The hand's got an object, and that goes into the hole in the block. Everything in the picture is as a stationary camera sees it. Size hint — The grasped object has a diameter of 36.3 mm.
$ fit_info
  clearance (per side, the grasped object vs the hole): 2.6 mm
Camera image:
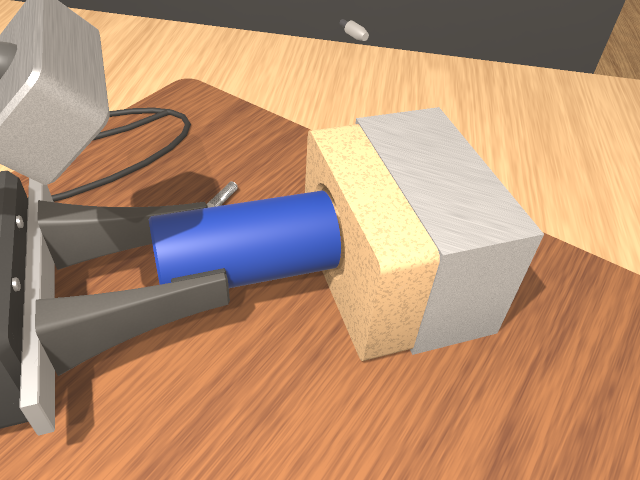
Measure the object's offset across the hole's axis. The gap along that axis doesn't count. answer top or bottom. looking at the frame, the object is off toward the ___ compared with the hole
top
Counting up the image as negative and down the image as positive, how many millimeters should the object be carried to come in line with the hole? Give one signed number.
+1.1 mm
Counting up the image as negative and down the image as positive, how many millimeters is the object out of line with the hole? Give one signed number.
-1.1 mm
